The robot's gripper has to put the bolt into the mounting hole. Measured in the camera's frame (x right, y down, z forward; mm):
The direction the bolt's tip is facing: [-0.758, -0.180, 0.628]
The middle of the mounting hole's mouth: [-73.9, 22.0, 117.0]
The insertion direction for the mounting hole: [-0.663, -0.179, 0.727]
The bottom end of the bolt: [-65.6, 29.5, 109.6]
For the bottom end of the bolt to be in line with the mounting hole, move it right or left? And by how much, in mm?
0.2 mm left

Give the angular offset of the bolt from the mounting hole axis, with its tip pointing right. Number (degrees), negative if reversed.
-8

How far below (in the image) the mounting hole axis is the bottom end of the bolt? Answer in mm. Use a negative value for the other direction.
5.5
